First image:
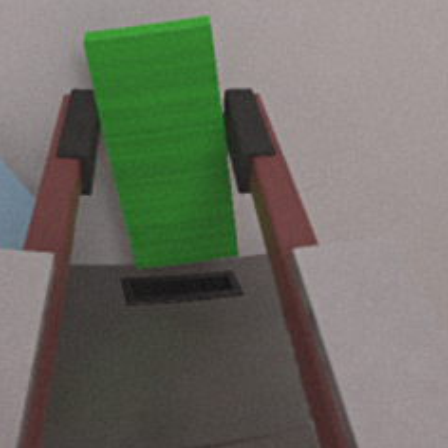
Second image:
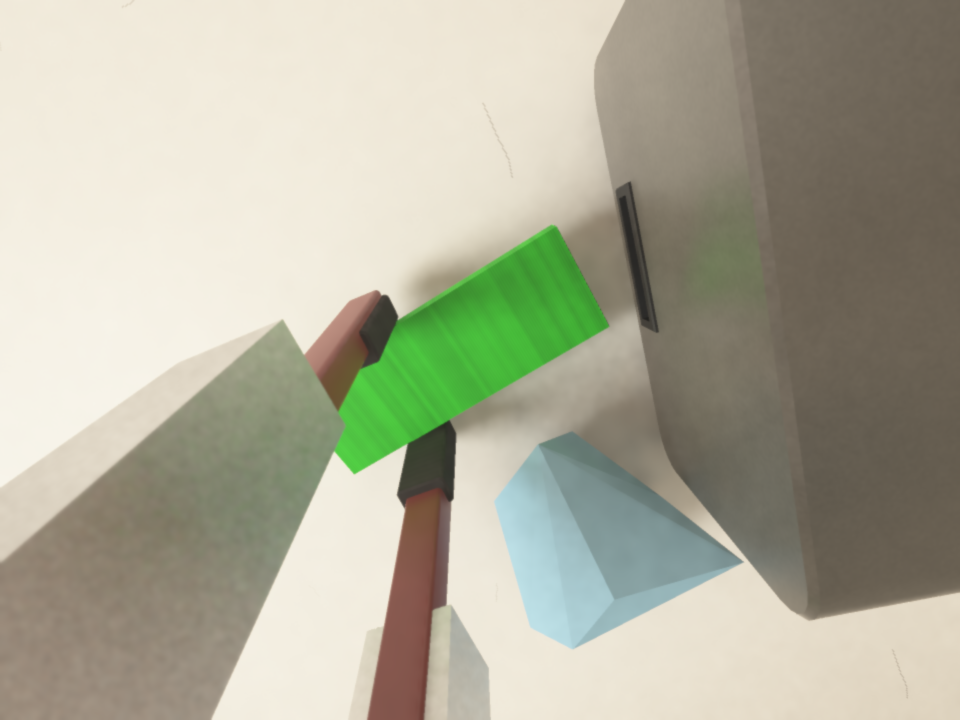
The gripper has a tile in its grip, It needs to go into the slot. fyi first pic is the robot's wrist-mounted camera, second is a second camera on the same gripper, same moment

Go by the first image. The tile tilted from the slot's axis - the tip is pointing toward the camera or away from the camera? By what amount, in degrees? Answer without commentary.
away, 8°

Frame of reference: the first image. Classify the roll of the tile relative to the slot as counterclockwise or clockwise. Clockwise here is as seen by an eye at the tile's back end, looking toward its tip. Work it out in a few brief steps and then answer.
Across its tip, its midline runs from (137, 263) to (237, 250)
Matched to the slot, that would run from (138, 269) to (235, 244)
So it's rolled about 11° clockwise
Answer: clockwise

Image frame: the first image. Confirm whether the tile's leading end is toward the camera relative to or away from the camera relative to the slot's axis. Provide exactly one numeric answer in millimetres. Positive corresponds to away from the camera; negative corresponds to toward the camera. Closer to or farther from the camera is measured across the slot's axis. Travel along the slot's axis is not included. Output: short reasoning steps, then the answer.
The first image: tip at (187, 257), slot at (182, 286)
The second image: tip at (581, 276), slot at (634, 260)
Let g be the gap along the axis, d the offset away from the first image's camera, and s the offset to the right in the first image
s ≈ -1.0 mm
In the first image it looks 9.4 mm out along the axis: 0.69 g + 0.72 d = 9.4
In the second image it looks 13.0 mm out along the axis: 0.97 g + 0.22 d - 0.12 s = 13.0
Solving: g = 13.2 mm, d = 0.4 mm
Answer: 0.4

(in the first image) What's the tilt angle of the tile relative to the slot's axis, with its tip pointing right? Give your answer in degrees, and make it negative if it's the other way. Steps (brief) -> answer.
Tip at (187, 257)
50 mm back along its center line: (164, 132)
If it were straight, that would be at (220, 124)
The difference has a component of 51.6 px left
At about 3.93 px/mm, that's 51.6 / 3.93 = 13.1 mm
Its back end leans asin(13.1 / 50) = 15° that way, so its tip points right
Answer: 15
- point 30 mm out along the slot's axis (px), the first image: (201, 219)
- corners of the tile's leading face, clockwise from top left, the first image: (137, 257), (236, 244), (239, 256), (137, 269)
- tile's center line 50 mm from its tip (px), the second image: (416, 375)
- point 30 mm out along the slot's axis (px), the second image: (516, 290)
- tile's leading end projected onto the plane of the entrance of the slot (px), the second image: (634, 262)
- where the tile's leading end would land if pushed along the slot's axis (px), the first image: (179, 285)

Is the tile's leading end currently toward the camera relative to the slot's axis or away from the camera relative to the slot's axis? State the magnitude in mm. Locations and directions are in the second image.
away, 0.7 mm

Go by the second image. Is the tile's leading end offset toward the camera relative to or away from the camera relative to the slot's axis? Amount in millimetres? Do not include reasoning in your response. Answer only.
away, 0.7 mm
